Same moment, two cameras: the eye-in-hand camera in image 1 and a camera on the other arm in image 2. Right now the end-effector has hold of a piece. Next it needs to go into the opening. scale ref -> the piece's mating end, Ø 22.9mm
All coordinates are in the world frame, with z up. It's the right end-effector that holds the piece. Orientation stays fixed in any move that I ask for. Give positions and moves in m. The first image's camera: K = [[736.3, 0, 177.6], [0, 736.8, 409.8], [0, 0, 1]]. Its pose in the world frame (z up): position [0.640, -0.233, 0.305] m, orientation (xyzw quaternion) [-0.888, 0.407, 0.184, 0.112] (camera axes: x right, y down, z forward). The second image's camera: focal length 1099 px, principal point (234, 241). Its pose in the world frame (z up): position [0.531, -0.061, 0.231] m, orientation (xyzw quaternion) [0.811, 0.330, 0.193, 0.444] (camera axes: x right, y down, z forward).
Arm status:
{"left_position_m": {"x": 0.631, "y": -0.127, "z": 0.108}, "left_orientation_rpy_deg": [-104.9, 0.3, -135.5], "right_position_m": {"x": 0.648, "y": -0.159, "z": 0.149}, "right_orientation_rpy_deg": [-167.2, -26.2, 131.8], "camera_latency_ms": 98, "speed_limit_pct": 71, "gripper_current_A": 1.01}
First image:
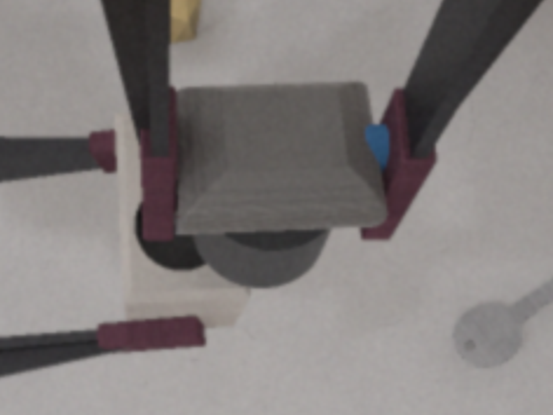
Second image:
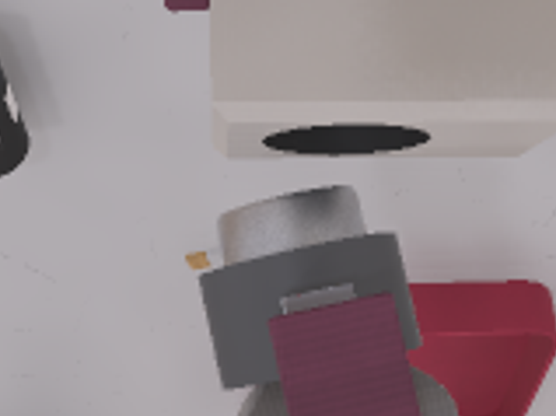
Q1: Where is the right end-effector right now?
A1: {"x": 0.648, "y": -0.159, "z": 0.149}
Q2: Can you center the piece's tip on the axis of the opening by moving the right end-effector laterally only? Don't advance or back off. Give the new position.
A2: {"x": 0.643, "y": -0.142, "z": 0.157}
